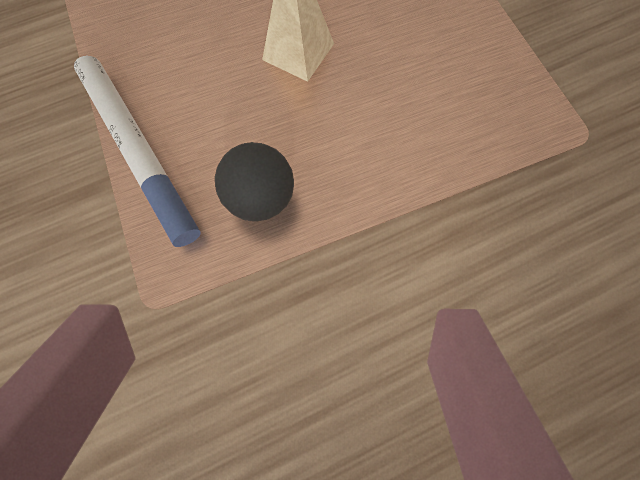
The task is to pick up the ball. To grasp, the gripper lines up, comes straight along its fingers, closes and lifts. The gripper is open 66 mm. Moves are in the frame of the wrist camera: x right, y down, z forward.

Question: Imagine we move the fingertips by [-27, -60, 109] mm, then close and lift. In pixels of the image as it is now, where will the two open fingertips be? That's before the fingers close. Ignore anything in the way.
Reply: [190, 164] and [315, 165]

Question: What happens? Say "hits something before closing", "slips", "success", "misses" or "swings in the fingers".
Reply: success

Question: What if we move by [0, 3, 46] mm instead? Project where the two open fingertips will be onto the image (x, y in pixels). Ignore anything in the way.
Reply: [200, 307] and [389, 310]

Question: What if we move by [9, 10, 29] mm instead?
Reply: [209, 339] and [429, 342]
